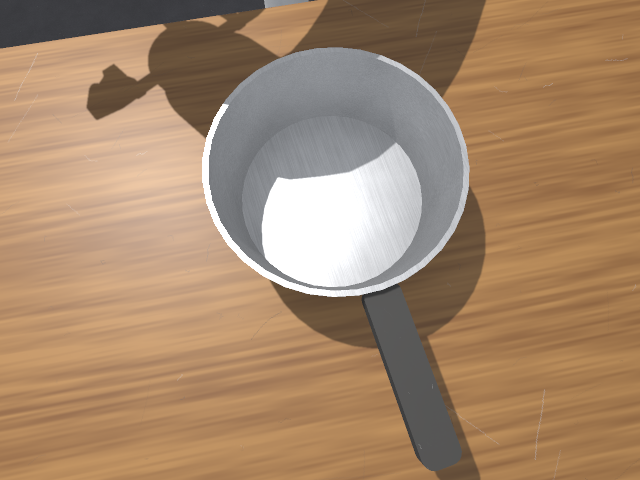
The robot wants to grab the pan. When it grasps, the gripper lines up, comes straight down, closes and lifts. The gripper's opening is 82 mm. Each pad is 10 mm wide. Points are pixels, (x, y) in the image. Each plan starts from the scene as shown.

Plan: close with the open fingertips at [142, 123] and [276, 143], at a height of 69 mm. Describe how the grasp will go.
The fingers miss it, and close on air.

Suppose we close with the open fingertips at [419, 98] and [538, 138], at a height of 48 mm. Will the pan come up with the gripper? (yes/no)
no
